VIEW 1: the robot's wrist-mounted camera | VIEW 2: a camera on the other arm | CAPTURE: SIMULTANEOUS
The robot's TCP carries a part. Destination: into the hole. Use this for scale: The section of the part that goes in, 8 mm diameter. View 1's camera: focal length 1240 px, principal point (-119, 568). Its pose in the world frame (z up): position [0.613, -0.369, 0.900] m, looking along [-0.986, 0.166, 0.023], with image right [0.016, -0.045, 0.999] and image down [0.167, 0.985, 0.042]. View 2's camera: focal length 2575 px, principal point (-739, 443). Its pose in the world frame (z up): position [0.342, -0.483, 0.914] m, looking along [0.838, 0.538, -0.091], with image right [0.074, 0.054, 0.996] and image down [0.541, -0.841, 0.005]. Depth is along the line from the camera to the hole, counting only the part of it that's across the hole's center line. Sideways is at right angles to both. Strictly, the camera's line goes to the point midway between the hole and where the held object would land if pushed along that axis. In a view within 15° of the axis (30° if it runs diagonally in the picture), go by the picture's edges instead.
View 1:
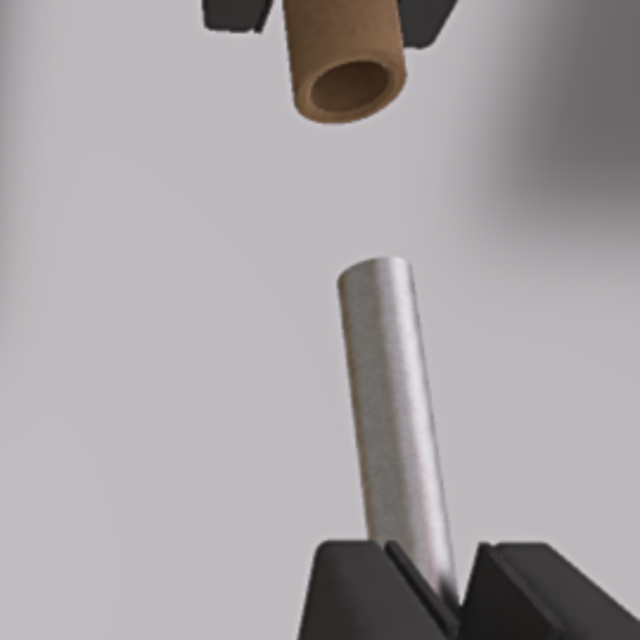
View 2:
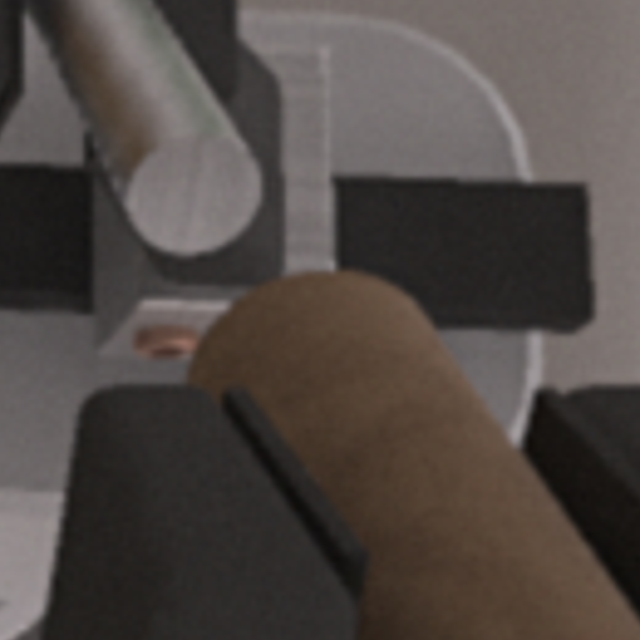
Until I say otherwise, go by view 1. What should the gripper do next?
It's lined up and straight, so guide it straight in.
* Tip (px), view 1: (374, 277)
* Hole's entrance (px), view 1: (349, 90)
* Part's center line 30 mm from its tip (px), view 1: (407, 527)
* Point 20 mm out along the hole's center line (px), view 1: (368, 233)
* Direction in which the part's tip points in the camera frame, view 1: [0.02, -0.94, 0.33]
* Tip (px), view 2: (194, 194)
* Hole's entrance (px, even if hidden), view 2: (308, 377)
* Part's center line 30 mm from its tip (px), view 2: (101, 33)
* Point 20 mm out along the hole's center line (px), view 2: (221, 227)
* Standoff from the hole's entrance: 26.0 mm
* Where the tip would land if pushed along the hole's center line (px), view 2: (302, 383)
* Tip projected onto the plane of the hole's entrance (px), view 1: (348, 88)
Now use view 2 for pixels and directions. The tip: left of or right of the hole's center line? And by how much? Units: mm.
Left, 0.4 mm
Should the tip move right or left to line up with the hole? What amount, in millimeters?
Right, 0.4 mm
